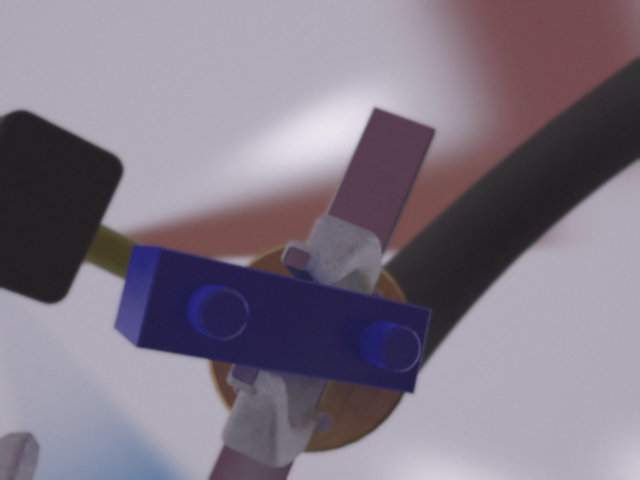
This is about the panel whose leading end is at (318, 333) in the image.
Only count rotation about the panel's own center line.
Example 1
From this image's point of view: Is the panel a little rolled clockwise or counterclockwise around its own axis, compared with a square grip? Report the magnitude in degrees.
12.6° counterclockwise
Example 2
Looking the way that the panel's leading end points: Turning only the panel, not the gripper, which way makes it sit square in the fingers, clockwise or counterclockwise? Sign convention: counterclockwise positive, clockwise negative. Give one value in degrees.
12.6
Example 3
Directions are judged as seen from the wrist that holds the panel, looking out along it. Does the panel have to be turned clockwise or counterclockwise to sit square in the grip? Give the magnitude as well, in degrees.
12.6° counterclockwise
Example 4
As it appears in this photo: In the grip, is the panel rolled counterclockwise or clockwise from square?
Counterclockwise
